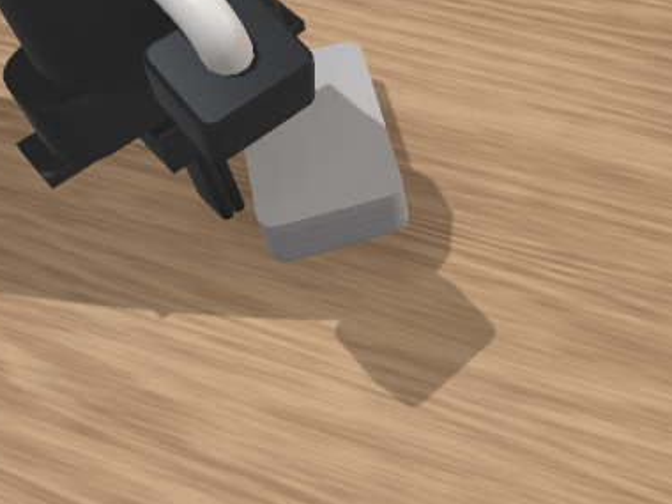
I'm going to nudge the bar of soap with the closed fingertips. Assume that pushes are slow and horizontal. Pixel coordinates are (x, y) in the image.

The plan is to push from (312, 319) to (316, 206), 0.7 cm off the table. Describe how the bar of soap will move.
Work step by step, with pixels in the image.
In the image, it goes mostly up.
The center of mass is at (318, 146). Projected to the push's height, it's at (321, 155).
The push's line passes through the center of mass.
Pushing up, through the center of mass, slides it with almost no turn.
Answer: It slides along with almost no turn.
